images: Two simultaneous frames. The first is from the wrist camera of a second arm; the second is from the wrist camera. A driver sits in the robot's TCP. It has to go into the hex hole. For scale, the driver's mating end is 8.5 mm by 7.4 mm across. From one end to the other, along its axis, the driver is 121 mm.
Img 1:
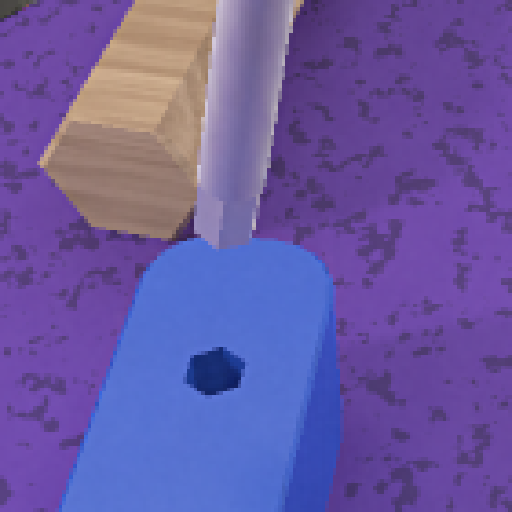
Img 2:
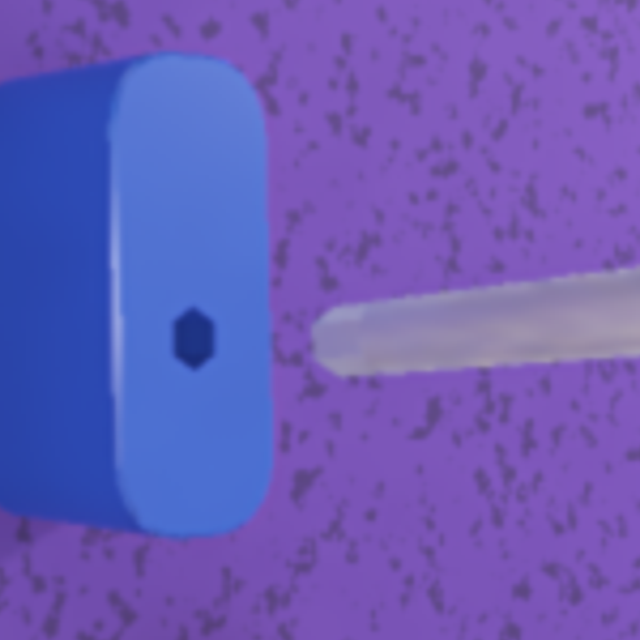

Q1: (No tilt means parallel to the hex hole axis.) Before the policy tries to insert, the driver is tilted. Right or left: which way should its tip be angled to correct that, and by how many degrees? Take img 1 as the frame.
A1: Right, 9 degrees

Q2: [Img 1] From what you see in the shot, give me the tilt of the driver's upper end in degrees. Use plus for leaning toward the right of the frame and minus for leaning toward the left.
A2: 9°

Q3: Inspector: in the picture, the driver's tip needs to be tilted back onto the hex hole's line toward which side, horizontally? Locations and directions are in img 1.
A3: Right

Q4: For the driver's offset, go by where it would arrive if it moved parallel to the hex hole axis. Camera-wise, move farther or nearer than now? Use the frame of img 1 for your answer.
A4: Farther

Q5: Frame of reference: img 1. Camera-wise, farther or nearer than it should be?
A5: Nearer

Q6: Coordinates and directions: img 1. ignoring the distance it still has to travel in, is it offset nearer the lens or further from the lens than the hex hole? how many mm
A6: nearer the lens, 1.1 mm

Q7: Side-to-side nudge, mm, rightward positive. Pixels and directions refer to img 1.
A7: -3.8 mm

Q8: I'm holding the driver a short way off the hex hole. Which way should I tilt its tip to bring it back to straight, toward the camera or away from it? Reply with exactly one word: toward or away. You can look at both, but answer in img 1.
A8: toward

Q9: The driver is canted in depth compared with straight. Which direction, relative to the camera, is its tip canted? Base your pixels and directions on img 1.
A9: Away from the camera

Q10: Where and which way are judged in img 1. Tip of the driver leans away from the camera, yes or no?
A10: Yes
